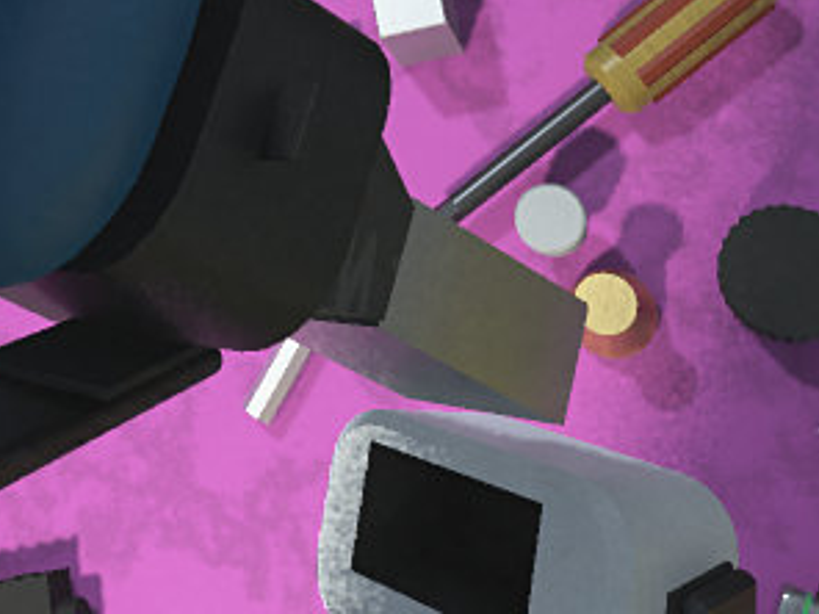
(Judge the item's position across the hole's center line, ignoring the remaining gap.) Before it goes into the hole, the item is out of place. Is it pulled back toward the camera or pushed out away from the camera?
Pulled back

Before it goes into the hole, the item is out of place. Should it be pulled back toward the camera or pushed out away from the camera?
Pushed out

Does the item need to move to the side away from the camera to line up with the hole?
Yes

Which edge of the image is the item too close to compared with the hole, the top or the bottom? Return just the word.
top

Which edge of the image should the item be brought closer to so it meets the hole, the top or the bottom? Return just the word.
bottom

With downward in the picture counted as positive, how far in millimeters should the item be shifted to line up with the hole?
+20 mm

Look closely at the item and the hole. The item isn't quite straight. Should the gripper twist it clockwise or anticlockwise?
clockwise

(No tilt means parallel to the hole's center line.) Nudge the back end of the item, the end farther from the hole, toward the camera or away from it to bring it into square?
Toward the camera

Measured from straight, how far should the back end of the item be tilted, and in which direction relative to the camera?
6°, toward the camera

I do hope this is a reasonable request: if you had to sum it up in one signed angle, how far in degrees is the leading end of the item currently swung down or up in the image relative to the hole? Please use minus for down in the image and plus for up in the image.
-17°

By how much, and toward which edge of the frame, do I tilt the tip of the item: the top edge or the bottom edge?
17° toward the top edge

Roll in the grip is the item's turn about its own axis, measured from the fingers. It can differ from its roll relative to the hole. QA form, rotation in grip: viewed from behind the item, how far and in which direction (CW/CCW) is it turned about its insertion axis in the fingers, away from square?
11° CCW
